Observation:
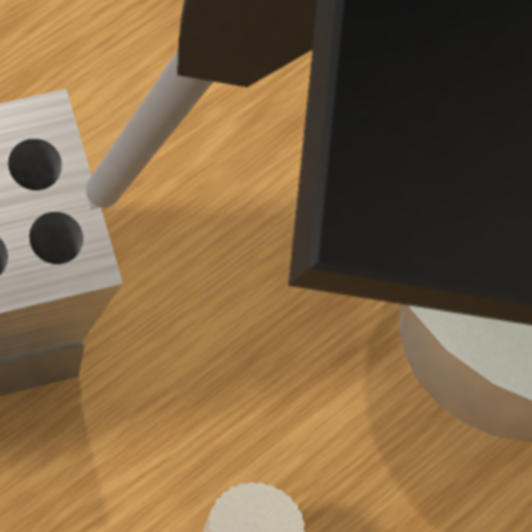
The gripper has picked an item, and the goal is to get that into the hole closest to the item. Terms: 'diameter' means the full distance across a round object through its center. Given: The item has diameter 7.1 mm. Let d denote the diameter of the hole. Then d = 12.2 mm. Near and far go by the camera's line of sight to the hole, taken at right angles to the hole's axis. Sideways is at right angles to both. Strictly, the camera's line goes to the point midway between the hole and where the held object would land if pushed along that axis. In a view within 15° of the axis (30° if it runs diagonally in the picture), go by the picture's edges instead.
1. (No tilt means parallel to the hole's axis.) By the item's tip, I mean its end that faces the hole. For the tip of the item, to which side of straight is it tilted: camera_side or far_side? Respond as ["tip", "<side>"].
["tip", "far_side"]

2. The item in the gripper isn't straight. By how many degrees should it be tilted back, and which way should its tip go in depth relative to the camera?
6.4°, tip toward the camera

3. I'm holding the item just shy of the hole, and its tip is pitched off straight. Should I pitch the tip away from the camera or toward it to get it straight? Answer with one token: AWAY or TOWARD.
TOWARD

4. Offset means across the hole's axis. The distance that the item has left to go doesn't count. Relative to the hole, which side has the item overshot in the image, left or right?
Right

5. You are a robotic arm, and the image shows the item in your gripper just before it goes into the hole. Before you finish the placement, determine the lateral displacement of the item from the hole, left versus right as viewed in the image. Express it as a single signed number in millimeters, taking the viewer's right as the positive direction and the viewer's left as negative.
+3 mm
